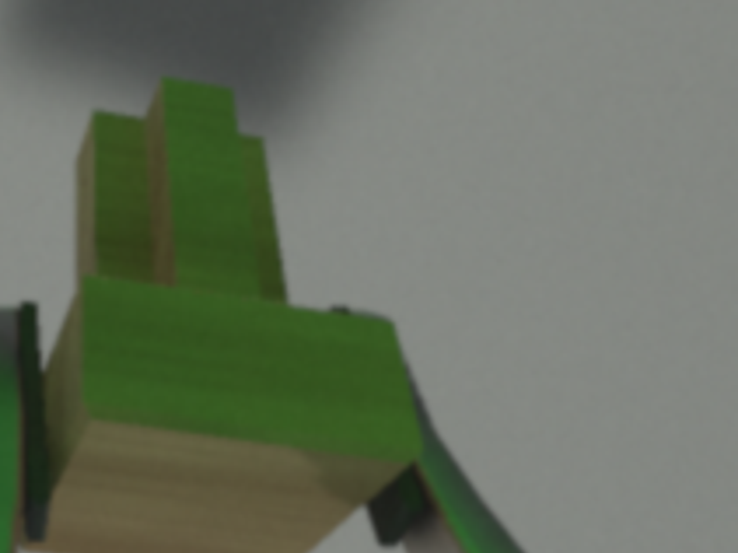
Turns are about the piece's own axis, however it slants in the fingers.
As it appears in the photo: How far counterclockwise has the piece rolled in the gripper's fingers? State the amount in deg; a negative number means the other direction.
-8
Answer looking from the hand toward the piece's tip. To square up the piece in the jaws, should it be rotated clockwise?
no
